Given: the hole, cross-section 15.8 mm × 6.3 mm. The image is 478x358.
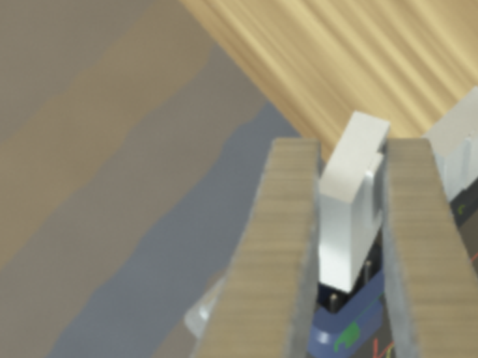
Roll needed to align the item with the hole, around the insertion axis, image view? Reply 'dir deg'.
cw 20
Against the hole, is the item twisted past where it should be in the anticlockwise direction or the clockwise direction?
anticlockwise
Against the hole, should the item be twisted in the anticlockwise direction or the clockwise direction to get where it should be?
clockwise
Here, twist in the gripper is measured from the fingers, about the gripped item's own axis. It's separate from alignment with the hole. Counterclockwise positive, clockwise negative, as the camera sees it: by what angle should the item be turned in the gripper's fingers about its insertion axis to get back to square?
22°
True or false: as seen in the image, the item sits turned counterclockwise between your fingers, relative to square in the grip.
False
